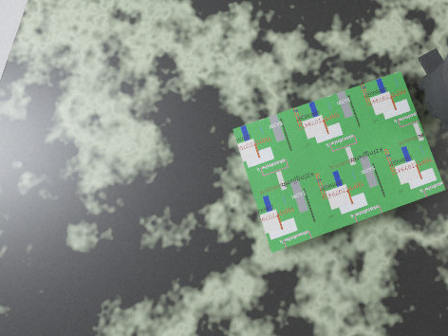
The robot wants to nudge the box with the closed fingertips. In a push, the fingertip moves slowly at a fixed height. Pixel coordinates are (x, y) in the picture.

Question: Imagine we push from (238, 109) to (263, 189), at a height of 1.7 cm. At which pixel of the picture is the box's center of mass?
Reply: (337, 159)

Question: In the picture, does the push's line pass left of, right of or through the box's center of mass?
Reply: Left of it

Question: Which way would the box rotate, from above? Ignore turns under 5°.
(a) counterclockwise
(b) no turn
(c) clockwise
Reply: a
